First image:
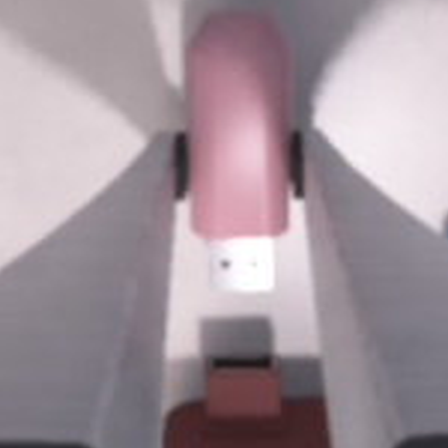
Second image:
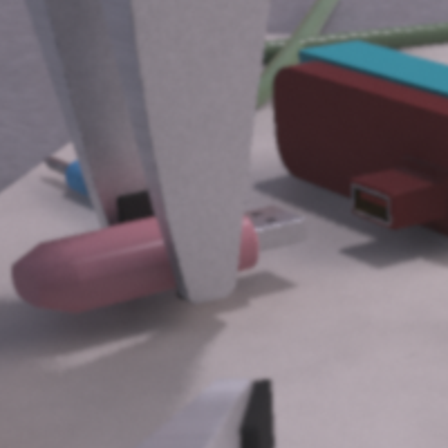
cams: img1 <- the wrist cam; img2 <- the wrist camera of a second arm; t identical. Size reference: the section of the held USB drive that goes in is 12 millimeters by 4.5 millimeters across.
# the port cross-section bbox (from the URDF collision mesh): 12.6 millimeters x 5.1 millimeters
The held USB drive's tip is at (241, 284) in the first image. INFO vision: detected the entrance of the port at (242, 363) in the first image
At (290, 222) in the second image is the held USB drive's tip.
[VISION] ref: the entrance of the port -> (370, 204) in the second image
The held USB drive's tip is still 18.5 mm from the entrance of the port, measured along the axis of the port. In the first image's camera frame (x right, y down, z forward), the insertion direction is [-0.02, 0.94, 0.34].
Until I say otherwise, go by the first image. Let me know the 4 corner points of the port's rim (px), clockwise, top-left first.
(211, 357), (273, 356), (274, 370), (211, 371)

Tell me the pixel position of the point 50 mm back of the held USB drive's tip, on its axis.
(238, 30)

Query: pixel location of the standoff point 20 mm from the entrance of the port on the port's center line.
(240, 277)

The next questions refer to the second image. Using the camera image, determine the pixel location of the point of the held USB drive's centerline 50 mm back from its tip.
(41, 281)

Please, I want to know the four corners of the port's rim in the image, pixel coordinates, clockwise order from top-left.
(352, 185), (388, 199), (389, 223), (354, 209)

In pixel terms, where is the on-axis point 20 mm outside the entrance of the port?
(283, 224)

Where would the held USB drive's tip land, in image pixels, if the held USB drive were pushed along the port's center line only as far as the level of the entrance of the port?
(370, 203)

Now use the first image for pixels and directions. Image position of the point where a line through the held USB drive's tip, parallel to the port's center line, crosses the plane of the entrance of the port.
(243, 363)

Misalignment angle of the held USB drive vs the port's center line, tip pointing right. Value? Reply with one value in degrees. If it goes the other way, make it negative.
0

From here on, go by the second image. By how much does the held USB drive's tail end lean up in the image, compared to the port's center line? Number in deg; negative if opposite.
0
